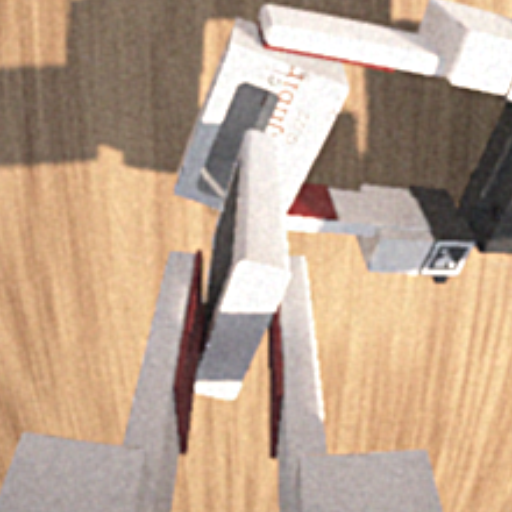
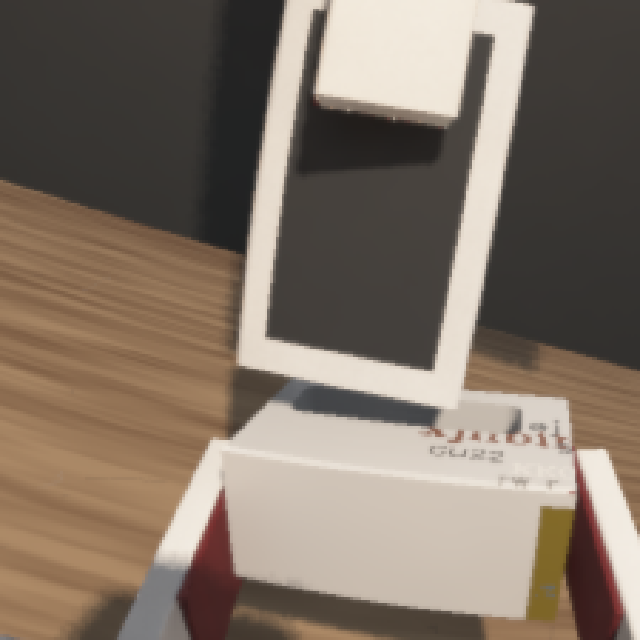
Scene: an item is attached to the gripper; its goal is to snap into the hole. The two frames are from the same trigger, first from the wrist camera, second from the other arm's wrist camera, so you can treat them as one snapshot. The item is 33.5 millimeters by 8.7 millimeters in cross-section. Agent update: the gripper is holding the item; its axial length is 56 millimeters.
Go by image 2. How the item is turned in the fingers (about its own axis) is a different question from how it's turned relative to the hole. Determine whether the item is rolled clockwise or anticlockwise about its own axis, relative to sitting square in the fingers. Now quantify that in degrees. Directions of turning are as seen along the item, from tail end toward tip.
16° clockwise
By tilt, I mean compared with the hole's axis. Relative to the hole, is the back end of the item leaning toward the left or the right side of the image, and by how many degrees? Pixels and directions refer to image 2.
Toward the right side, 7 degrees
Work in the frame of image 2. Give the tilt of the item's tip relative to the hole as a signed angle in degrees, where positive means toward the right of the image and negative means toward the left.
-7°
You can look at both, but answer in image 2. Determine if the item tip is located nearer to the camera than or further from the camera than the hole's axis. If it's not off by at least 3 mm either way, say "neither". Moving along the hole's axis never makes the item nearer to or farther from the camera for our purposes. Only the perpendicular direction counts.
Nearer
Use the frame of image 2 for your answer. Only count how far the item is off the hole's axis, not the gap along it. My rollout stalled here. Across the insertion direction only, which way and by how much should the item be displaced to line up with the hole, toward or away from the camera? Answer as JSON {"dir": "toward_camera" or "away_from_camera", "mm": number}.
{"dir": "away_from_camera", "mm": 4.0}
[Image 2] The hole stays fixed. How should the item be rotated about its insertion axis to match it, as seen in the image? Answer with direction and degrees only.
clockwise 4 degrees
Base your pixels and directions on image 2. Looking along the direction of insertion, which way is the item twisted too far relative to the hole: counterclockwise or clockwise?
counterclockwise
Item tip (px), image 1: [244, 189]
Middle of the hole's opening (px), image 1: [235, 144]
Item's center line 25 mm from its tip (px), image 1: [241, 241]
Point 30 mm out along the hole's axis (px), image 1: [226, 214]
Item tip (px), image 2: [348, 377]
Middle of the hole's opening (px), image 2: [407, 409]
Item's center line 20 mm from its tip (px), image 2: [368, 246]
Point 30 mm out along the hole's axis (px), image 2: [414, 219]
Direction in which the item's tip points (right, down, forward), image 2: [-0.18, 0.96, 0.21]
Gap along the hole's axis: 0.0066 m
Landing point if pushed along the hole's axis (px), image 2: [348, 418]
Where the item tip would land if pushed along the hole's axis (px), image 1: [245, 175]
